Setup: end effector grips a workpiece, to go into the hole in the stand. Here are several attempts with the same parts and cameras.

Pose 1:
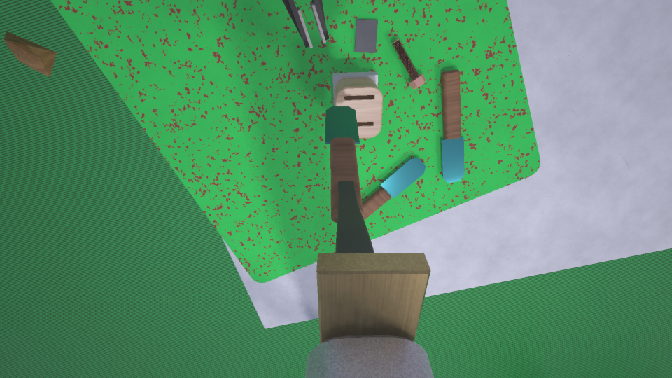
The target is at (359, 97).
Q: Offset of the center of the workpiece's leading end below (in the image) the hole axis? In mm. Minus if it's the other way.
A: +5
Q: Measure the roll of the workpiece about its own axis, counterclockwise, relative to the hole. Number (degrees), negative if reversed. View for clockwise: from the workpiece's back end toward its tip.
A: -2
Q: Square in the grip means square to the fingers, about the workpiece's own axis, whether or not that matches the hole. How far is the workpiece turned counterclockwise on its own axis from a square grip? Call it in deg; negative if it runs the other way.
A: 0
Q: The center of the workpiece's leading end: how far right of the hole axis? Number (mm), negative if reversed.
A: -19
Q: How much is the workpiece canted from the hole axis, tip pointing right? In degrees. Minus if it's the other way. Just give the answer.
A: -1
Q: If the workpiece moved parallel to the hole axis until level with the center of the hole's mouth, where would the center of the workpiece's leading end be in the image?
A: (339, 102)
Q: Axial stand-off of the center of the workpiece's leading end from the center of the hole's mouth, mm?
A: Can't tell exactly from nearly end-on: roughly 0 to 22 mm. A look from the side would settle it.

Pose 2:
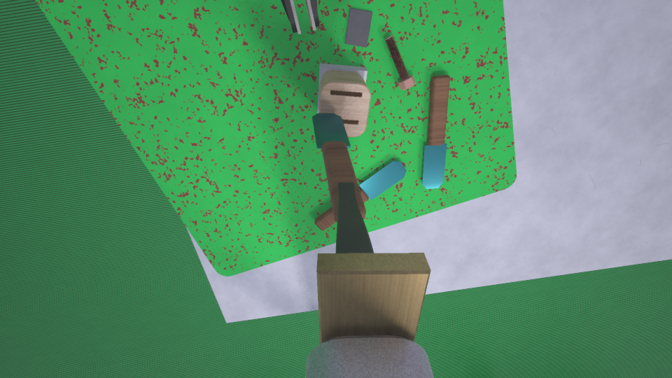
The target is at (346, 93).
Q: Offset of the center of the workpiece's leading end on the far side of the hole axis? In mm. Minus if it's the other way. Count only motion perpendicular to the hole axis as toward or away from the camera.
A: +16
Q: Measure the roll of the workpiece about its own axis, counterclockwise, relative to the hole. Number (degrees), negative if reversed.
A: +2
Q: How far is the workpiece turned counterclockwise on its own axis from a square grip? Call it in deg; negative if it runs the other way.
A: -2
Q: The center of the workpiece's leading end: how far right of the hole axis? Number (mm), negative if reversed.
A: -22
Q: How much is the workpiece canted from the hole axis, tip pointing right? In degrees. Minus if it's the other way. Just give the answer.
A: -4
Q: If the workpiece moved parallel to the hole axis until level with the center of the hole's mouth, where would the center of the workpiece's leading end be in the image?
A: (325, 113)
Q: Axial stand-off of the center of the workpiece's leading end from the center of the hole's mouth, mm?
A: Can't tell exactly from nearly end-on: roughly 0 to 6 mm. A look from the side would settle it.

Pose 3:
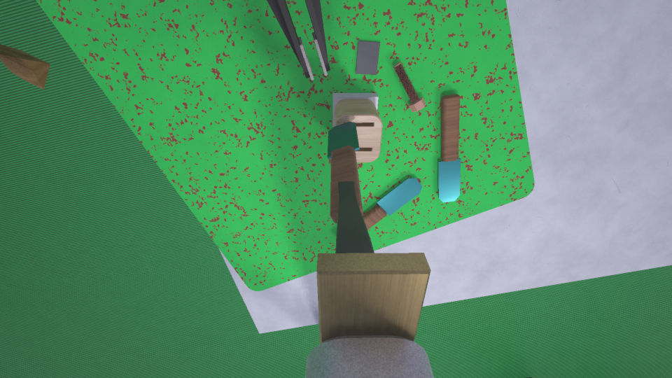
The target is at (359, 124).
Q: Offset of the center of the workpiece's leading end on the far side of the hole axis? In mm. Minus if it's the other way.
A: -3
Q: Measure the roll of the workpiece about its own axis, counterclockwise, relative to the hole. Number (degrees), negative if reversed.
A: +19
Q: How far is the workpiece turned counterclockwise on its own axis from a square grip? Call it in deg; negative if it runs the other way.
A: +19
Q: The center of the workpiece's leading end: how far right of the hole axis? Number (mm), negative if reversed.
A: -17
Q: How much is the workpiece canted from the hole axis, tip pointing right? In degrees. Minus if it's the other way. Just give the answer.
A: +1
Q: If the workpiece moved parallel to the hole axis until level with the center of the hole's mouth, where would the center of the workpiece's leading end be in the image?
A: (341, 124)
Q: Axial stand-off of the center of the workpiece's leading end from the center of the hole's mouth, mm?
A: Can't tell exactly at this size: roughly 0 to 5 mm. A closer look would settle it.

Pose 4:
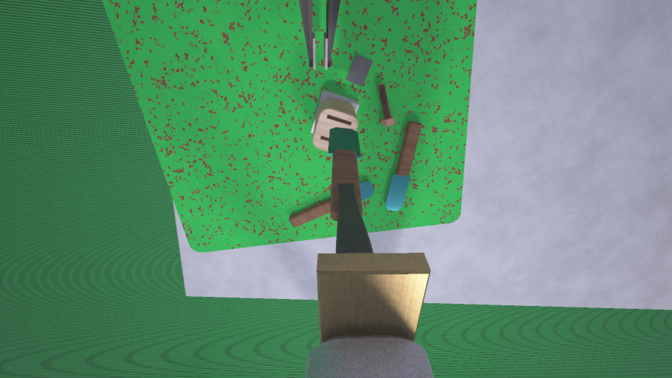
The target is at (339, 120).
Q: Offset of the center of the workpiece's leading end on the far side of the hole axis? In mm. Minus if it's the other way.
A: -7
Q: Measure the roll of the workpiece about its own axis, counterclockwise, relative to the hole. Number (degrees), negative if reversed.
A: +12
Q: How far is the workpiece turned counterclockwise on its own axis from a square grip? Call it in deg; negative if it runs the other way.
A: -6
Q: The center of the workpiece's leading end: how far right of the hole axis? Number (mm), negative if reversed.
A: +4
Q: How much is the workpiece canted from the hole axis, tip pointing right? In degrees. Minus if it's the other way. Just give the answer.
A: +2
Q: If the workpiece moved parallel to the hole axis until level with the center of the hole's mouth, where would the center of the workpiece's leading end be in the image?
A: (341, 113)
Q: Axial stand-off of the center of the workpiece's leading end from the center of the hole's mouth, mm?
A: Can't tell exactly at this size: roughly 23 to 59 mm. A closer look would settle it.

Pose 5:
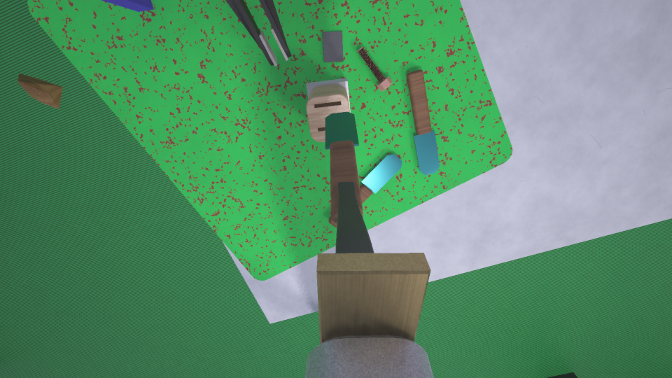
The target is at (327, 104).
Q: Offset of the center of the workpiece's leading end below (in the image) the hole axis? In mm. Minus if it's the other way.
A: -2
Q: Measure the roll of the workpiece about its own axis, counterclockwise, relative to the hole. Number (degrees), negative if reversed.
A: 0
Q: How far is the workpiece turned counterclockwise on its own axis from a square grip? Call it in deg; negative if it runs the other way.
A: +7
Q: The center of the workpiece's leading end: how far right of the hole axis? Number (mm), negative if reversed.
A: +12
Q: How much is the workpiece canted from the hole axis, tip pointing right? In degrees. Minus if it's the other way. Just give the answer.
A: -1
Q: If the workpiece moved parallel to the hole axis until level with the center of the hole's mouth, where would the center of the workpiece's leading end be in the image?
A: (338, 102)
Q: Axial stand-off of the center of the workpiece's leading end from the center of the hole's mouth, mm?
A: Can't tell exactly from nearly end-on: roughly 14 to 47 mm. A look from the side would settle it.
